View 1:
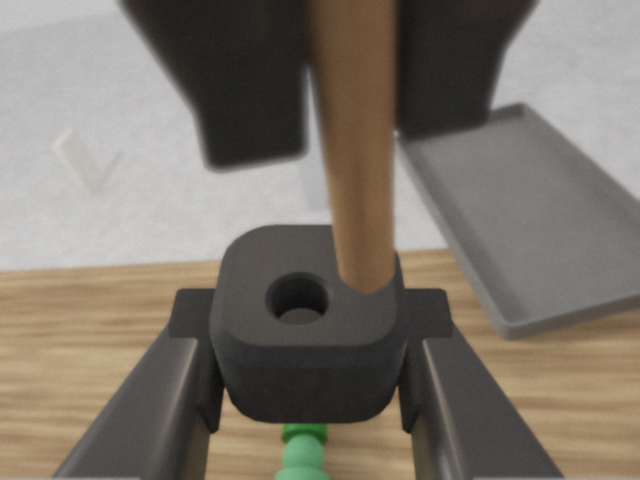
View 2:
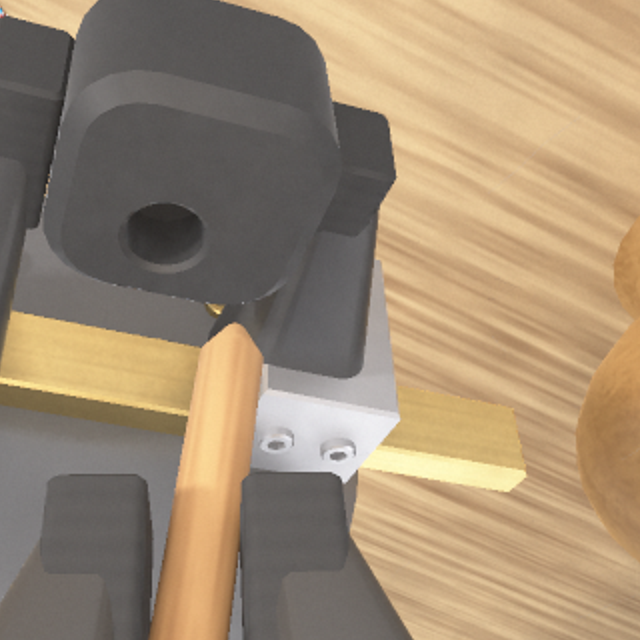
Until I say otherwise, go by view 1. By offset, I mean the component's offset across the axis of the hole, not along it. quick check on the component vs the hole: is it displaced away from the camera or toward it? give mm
toward the camera, 3.2 mm
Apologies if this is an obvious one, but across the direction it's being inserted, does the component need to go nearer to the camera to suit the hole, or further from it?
further
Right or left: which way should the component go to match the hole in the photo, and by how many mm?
Left, 7.9 mm
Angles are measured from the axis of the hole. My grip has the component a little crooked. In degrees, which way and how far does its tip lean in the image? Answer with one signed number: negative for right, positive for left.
-7°
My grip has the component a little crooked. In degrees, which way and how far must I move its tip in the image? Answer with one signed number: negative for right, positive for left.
7°
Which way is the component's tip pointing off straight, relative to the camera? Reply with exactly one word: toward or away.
away
